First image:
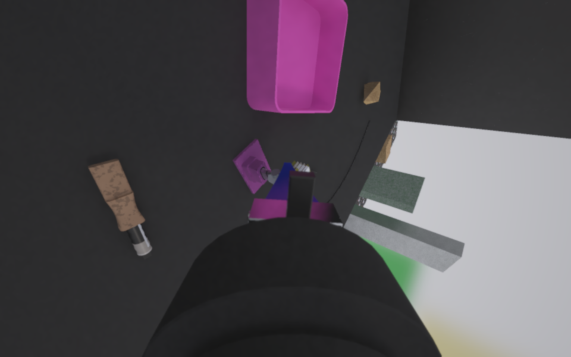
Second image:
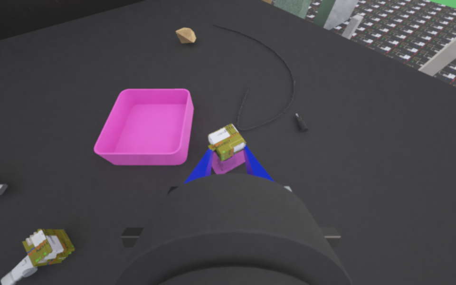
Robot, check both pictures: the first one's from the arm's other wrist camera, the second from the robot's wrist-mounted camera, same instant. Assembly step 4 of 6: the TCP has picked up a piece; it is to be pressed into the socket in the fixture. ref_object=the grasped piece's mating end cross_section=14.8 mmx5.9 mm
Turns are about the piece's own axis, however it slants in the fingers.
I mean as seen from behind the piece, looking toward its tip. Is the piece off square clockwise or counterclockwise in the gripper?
Counterclockwise

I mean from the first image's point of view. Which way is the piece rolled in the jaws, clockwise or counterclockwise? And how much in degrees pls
Counterclockwise, 31 deg

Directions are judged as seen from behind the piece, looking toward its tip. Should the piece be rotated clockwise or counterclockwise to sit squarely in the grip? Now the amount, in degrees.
Clockwise, 31 deg
